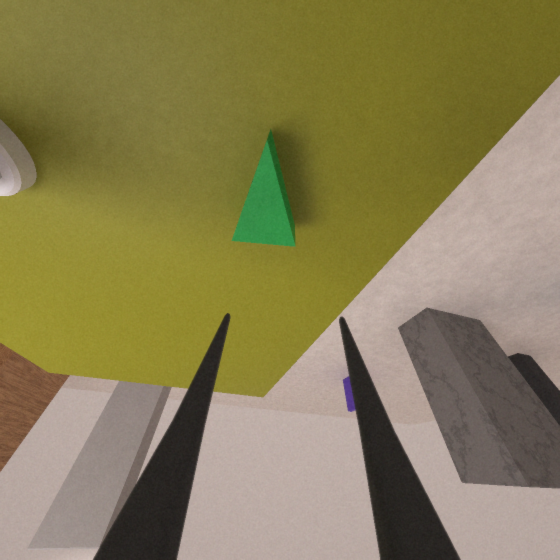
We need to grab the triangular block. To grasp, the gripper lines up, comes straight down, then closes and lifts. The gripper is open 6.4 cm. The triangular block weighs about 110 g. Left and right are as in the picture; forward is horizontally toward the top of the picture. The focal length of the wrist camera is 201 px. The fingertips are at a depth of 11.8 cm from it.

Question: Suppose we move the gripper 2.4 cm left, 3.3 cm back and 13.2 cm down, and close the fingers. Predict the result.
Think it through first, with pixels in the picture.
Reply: Open fingertips: [238, 234] and [293, 235]
Their height above the table: 1.4 cm
Way in: clear.
Between the pads: nothing. They close 0.2 cm to the side of it.
Answer: The fingers miss it, and close on air.
